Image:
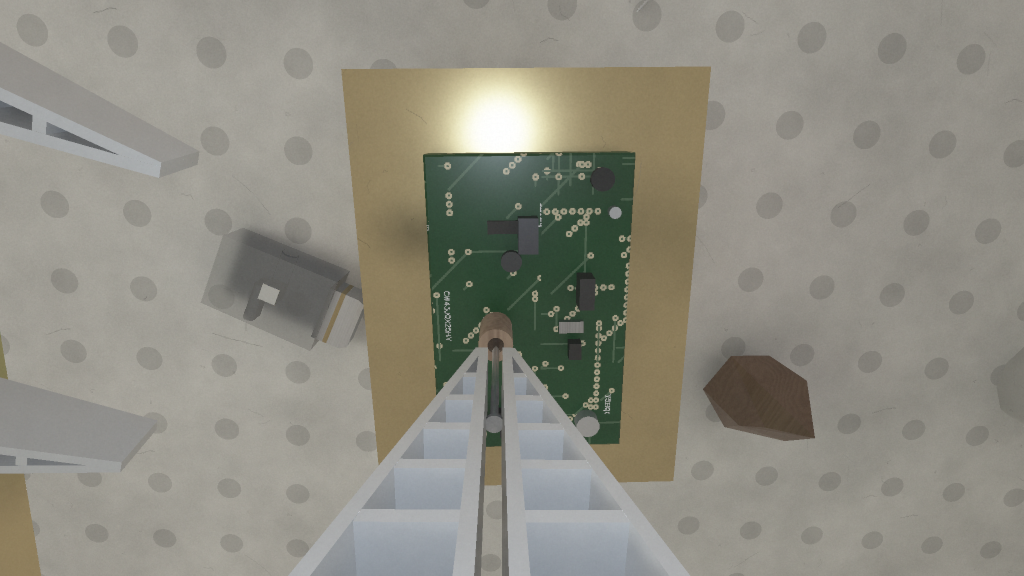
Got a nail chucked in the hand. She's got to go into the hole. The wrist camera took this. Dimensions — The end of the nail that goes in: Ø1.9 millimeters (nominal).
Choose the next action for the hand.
It's lined up and straight, so slide it straight in.
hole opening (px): (495, 345)
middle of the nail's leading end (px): (496, 346)
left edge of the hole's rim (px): (487, 345)
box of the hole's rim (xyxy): [487, 337, 504, 353]
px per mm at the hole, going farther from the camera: 3.2
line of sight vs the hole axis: 23°
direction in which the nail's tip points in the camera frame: [-0.02, -0.29, 0.96]
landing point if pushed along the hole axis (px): (496, 345)
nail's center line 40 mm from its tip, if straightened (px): (495, 419)
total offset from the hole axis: 0.1 mm
